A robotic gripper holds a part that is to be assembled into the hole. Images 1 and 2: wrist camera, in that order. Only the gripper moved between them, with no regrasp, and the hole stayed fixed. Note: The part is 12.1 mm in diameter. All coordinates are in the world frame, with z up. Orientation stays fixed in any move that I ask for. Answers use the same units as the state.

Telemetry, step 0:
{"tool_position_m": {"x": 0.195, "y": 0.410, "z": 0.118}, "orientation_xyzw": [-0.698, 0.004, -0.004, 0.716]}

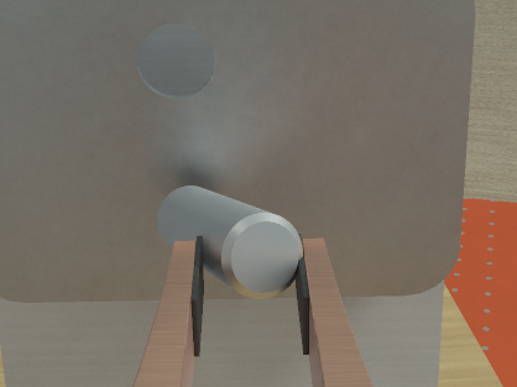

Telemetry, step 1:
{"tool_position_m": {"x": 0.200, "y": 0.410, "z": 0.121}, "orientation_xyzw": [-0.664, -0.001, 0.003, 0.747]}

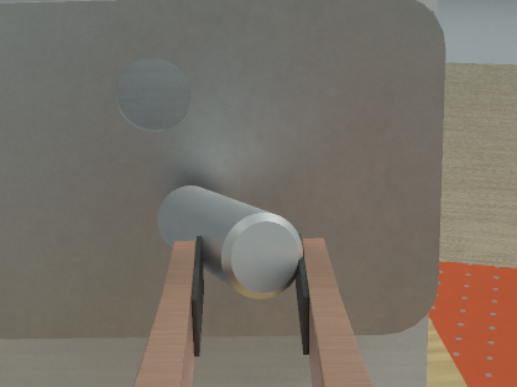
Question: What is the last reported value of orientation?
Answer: [-0.664, -0.001, 0.003, 0.747]
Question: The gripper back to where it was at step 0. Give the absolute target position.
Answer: {"x": 0.195, "y": 0.410, "z": 0.118}
